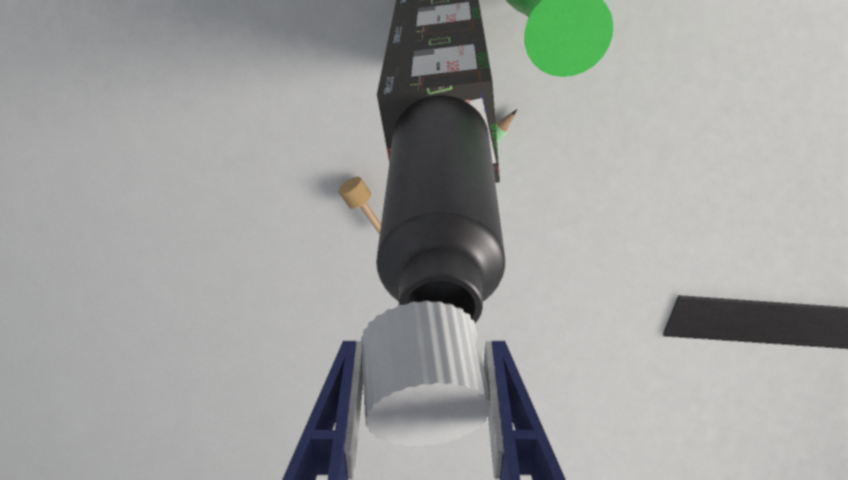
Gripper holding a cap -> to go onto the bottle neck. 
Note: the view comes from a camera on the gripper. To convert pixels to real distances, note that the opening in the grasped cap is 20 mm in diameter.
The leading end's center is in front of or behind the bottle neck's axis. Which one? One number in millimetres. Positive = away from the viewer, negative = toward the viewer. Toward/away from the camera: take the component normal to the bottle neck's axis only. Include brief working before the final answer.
Leading end at [418, 337], bottle neck at [440, 307]
Gap along the axis ≈ 10.5 mm
Pushed straight on, it lands at [420, 303]
Its miss has a component of 3.4 px toward the viewer
Scale that way ≈ 3.38 px/mm
Offset = 3.4 / 3.38 = 1.0 mm
Answer: -1.0
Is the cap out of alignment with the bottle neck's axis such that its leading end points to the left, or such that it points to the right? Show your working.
Leading end at [418, 337]
10 mm back along its center line: [423, 378]
If it were straight, that would be at [417, 373]
The difference has a component of 6.6 px to the right
At about 5.06 px/mm, that's 6.6 / 5.06 = 1.3 mm
Its rear end leans asin(1.3 / 10) = 7° that way, so its leading end points to the left
Answer: left
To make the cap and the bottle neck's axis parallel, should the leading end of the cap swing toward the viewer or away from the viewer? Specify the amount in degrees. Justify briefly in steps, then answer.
If it were straight, the cap would be seen about 44° from end-on
It's seen about 55° from end-on
Its rear end leans 55 - 44 = 11° away from the viewer, so its leading end points toward the viewer
Answer: 11 degrees away
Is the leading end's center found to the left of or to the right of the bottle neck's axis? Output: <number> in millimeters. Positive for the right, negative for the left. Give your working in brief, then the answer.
Leading end at [418, 337], bottle neck at [440, 307]
Gap along the axis ≈ 10.5 mm
Pushed straight on, it lands at [420, 303]
Its miss has a component of 20.6 px to the left
Scale that way ≈ 4.49 px/mm
Offset = 20.6 / 4.49 = 4.6 mm
Answer: -4.6
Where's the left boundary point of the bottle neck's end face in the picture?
[398, 306]
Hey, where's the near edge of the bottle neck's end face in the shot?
[441, 274]
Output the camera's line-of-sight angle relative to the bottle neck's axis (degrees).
42
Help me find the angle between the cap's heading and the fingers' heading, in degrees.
11
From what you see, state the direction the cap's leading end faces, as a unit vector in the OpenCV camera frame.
[-0.11, -0.72, 0.68]
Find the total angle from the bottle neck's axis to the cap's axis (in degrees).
13
